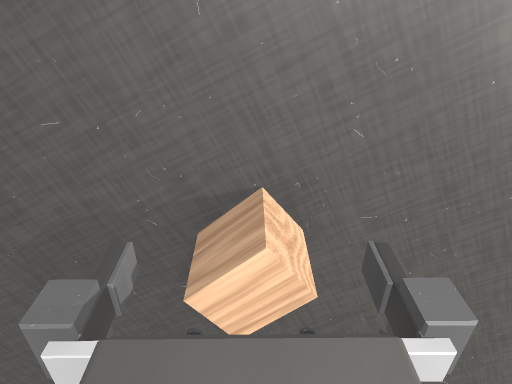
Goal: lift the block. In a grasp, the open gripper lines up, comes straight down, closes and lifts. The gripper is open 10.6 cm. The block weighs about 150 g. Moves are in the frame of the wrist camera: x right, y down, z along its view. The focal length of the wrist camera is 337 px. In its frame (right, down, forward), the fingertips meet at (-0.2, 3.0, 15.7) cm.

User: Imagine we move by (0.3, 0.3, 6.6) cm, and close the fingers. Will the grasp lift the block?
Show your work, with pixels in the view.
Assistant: Open fingertips: (176, 241) and (336, 240)
Their height above the table: 4.4 cm
Way in: clear.
The fingers overlap it by 2.6 cm from their tips.
They meet a corner or a slope.
That's too steep for friction to hold.
Answer: No.
